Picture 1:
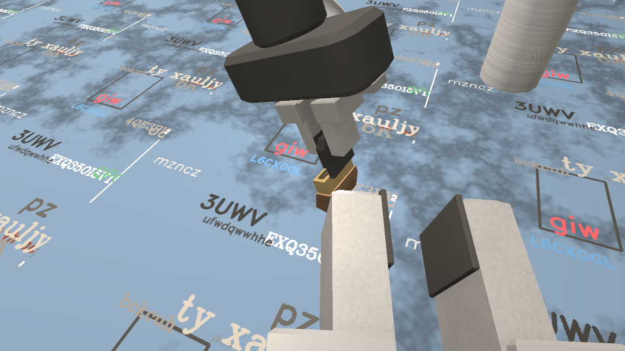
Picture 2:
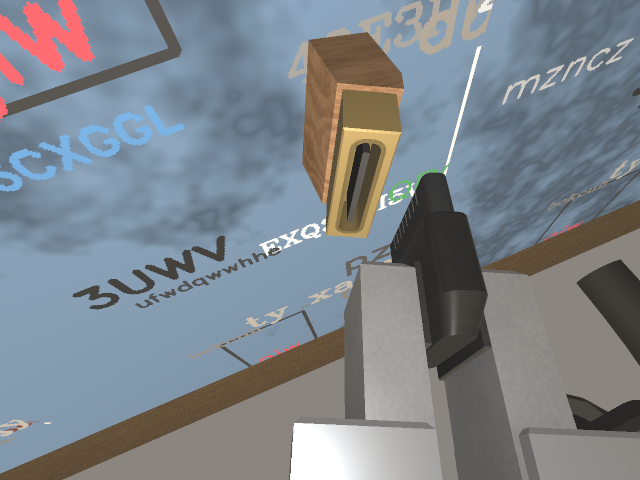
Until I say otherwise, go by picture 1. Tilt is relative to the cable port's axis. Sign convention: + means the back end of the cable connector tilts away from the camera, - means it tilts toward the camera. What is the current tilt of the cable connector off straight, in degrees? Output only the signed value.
-3

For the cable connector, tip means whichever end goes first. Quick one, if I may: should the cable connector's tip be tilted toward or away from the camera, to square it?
Toward

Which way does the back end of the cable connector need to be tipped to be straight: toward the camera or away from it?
The back end needs to be tipped away from the camera.

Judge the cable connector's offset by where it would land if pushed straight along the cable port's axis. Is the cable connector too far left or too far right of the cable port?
right

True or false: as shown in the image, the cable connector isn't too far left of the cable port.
True

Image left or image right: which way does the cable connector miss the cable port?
Image right

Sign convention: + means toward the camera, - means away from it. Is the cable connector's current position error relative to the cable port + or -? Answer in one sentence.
The error is +.

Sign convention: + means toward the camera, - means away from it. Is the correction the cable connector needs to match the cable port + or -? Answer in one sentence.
The correction is -.
